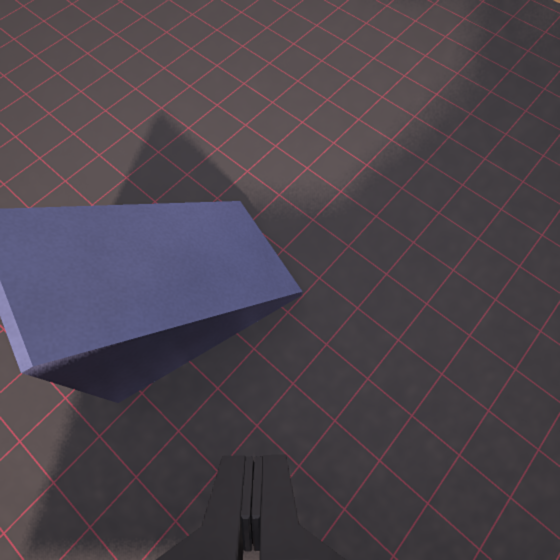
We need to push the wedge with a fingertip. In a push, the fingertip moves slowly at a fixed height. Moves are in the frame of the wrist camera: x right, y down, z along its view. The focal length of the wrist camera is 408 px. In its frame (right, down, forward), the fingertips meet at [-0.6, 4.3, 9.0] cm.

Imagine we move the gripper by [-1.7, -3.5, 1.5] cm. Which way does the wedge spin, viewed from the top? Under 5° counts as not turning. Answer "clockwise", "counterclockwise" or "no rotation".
counterclockwise
